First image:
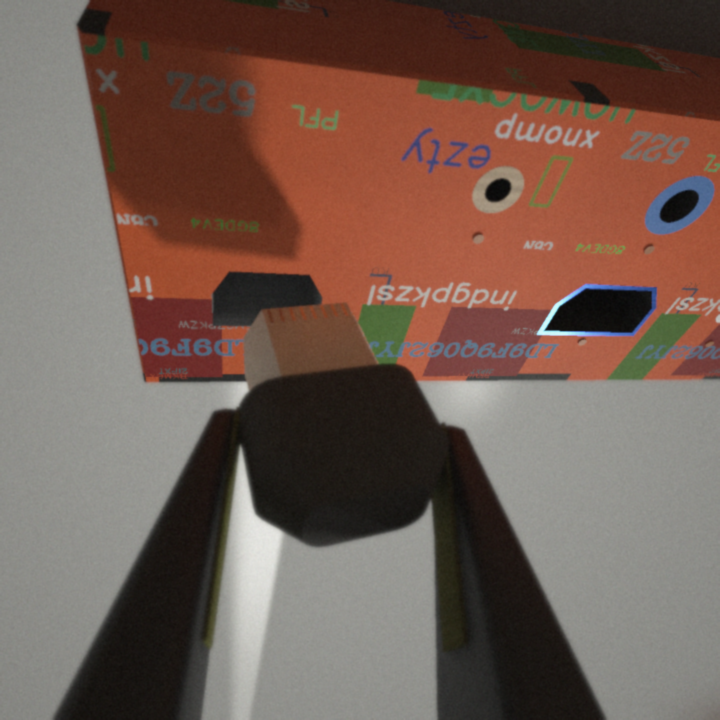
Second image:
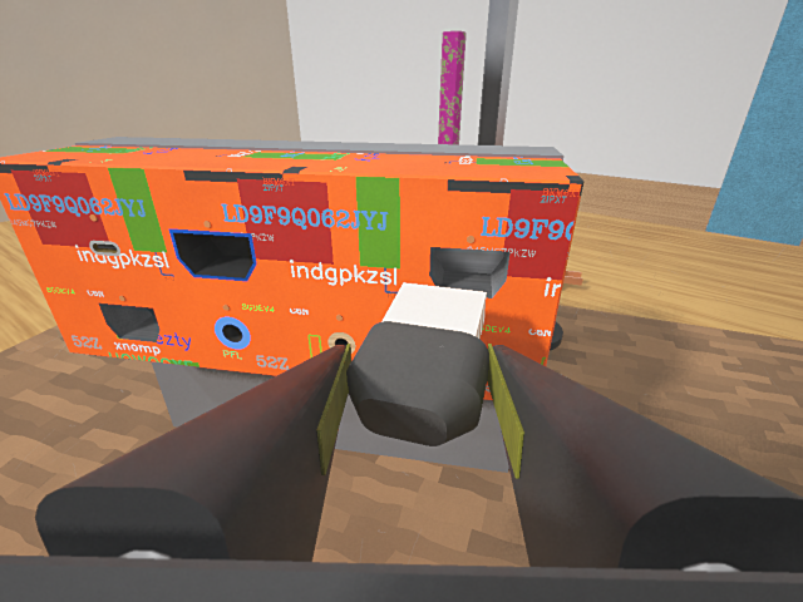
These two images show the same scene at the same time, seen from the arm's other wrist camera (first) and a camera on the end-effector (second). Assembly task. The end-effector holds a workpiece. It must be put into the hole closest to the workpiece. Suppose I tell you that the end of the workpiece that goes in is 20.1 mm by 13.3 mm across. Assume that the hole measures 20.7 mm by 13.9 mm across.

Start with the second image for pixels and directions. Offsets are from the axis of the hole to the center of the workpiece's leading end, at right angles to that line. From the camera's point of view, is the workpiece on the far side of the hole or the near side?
The far side
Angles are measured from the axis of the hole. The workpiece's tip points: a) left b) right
b
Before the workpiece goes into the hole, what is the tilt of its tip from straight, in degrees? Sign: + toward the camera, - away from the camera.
+8°
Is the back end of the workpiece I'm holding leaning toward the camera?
No.
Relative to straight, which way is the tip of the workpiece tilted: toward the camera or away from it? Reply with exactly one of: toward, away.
toward
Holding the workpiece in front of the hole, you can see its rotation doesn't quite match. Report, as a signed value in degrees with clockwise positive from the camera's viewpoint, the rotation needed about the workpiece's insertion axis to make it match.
+2 degrees
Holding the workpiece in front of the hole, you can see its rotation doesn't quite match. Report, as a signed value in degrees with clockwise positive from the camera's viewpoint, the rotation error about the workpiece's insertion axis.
-2 degrees
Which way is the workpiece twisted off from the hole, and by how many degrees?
Counterclockwise, 2°
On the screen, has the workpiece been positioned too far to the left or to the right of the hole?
It has been positioned too far to the left.
